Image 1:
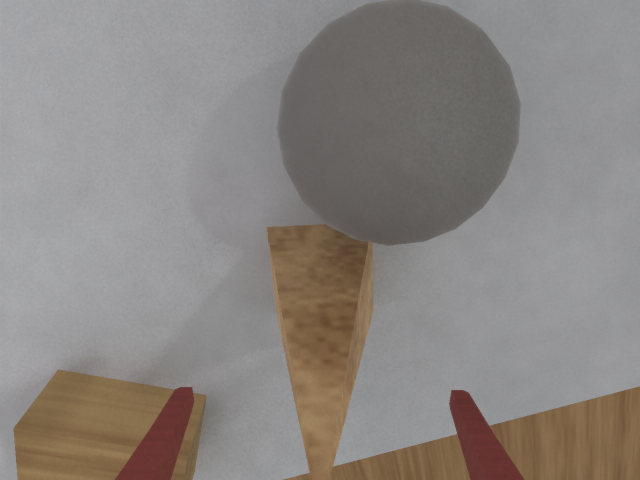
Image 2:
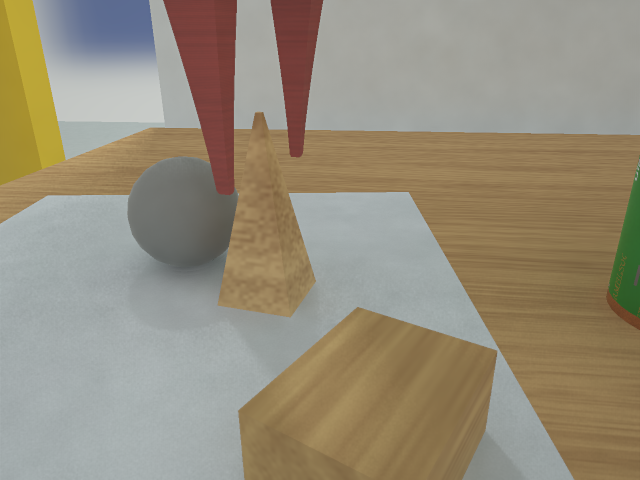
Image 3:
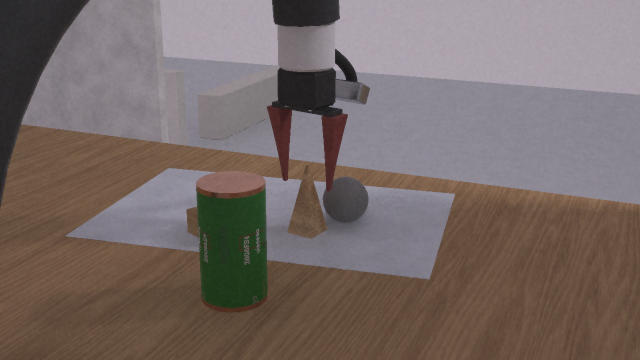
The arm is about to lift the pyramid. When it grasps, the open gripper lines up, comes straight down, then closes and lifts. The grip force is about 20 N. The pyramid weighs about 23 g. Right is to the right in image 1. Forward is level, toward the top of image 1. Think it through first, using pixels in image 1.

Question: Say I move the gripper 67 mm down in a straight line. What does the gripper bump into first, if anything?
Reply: Path of the gripper's tip: (321, 395) to (322, 264)
Height above the table: 59 mm to -8 mm
After 59 mm, a finger hits the table at (418, 270).
Answer: The table
